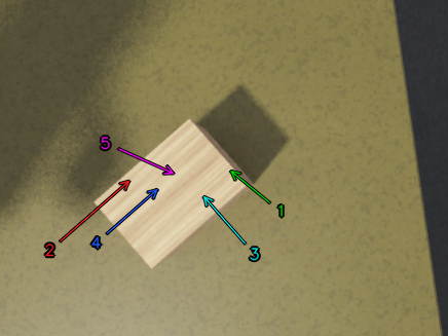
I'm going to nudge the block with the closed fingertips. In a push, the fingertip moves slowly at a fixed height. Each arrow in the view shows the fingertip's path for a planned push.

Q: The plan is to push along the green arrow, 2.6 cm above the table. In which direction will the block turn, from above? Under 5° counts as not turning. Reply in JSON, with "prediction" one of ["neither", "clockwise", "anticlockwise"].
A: {"prediction": "anticlockwise"}
